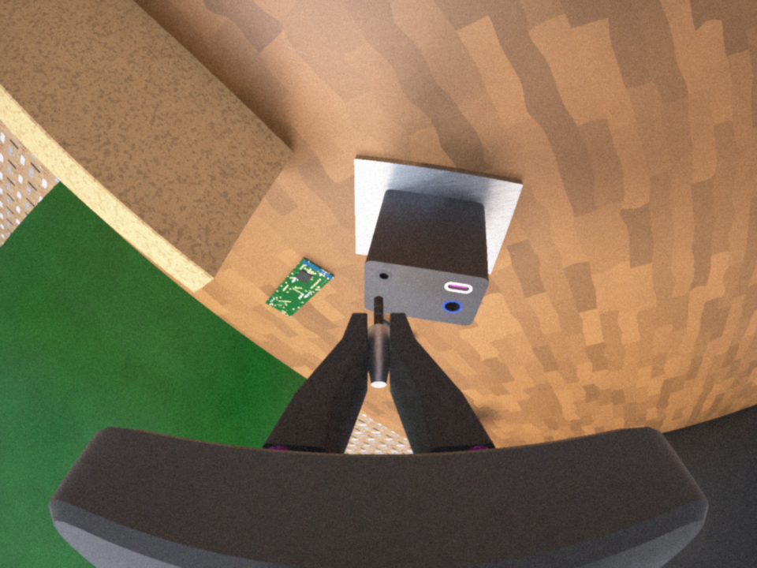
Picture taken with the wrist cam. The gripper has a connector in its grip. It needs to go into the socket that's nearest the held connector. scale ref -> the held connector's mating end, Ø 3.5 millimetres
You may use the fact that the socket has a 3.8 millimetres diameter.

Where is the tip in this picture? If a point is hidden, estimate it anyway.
(378, 297)
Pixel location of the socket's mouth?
(383, 276)
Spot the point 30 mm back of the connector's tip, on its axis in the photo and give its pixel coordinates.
(378, 371)
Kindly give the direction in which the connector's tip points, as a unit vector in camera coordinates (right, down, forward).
[0.00, -0.77, 0.64]
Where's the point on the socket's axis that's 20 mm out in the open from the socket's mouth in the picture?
(374, 317)
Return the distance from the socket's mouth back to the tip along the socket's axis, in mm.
12 mm
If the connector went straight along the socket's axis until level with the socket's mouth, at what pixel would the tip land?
(383, 274)
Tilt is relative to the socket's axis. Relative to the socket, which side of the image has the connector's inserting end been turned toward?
Left
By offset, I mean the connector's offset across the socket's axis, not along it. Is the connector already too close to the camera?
Yes
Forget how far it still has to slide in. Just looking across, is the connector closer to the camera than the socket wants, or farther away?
closer
